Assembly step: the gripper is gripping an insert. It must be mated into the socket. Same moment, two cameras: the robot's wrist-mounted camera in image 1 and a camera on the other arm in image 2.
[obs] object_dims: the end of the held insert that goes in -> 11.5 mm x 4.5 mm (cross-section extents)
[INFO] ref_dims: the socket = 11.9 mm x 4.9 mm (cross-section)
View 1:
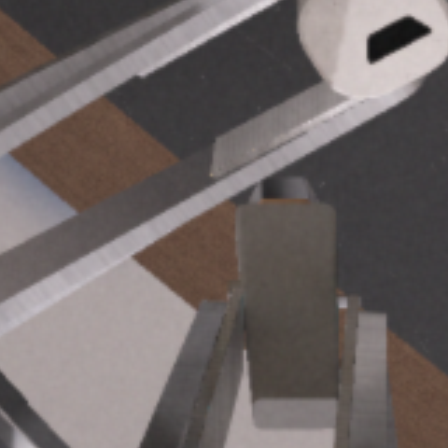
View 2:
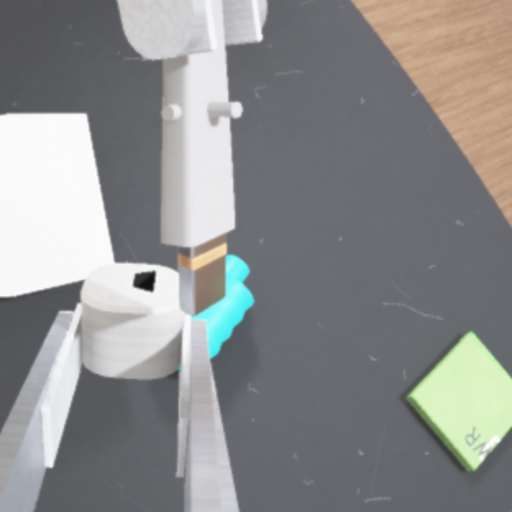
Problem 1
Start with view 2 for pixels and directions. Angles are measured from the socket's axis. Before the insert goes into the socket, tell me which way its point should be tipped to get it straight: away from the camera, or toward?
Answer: Away
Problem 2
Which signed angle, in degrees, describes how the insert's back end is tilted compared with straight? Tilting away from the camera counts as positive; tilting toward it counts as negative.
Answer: +5.3°
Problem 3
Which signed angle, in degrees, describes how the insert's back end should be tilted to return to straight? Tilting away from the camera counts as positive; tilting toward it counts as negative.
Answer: -5.3°
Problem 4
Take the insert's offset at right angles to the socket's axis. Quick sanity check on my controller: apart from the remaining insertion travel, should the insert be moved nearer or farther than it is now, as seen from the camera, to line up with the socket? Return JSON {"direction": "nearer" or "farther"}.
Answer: {"direction": "farther"}
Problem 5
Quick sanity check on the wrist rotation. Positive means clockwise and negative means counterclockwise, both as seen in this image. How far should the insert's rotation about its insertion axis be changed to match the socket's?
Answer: -31.8°
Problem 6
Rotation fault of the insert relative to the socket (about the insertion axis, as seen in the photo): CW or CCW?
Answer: CW
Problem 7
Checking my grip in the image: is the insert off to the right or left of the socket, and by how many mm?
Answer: Right, 11.1 mm
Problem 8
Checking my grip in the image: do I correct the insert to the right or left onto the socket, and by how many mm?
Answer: Left, 11.1 mm
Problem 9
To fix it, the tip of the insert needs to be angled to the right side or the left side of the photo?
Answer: It needs to be angled to the left side.
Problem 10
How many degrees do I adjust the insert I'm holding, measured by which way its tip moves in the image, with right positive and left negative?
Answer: -4.5°
